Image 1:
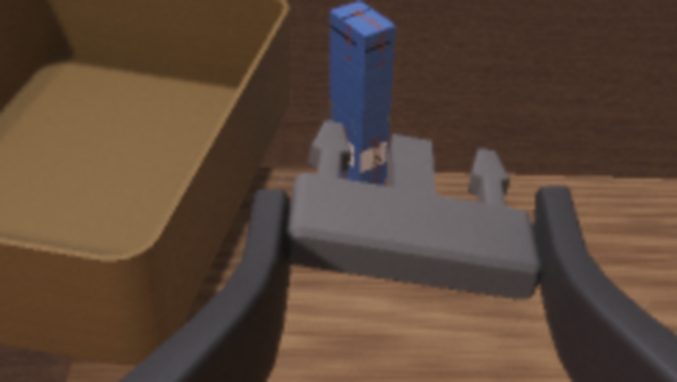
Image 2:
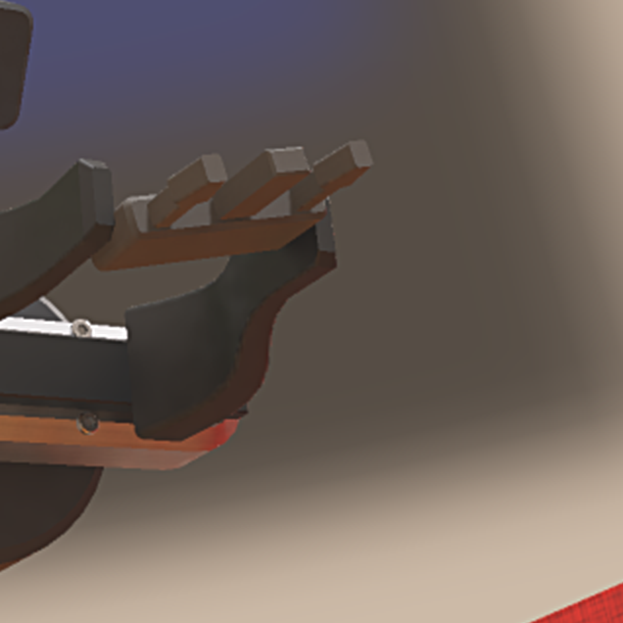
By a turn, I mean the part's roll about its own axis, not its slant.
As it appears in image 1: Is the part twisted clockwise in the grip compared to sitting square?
yes
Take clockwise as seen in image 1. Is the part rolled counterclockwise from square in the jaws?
no
